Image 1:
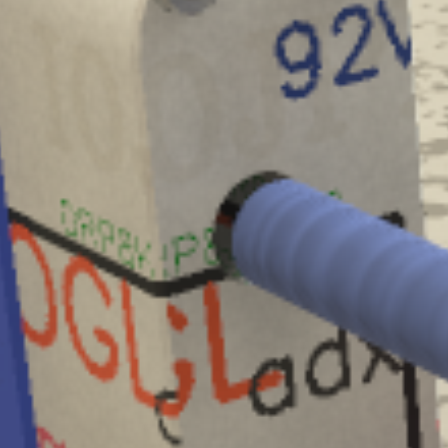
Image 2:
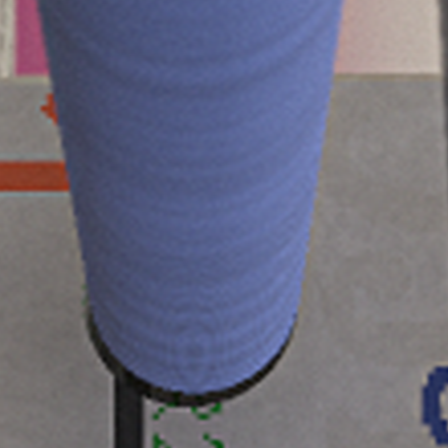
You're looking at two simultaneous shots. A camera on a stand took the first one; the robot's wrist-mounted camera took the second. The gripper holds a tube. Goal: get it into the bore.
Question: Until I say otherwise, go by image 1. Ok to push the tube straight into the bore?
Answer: Yes. It's lined up and straight, so guide it straight in.
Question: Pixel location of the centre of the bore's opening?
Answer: [262, 228]
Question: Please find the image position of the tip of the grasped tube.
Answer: [279, 234]
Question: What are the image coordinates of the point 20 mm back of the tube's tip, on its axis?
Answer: [412, 297]
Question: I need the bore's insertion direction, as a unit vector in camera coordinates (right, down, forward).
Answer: [-0.67, -0.35, 0.66]
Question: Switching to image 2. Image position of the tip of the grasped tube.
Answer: [194, 284]
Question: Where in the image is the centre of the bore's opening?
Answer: [190, 296]
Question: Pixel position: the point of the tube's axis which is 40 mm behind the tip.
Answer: [190, 53]
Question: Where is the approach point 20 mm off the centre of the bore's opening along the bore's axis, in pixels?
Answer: [189, 200]
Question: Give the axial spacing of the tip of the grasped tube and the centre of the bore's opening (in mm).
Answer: 3 mm
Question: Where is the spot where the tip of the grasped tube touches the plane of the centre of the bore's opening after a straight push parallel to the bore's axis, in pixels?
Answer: [194, 296]
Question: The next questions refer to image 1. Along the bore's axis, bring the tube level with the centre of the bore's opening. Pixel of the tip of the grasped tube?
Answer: [262, 226]
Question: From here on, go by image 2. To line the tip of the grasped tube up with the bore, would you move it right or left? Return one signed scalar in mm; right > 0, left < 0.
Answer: 0
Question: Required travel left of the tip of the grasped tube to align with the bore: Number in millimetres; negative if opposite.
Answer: 0
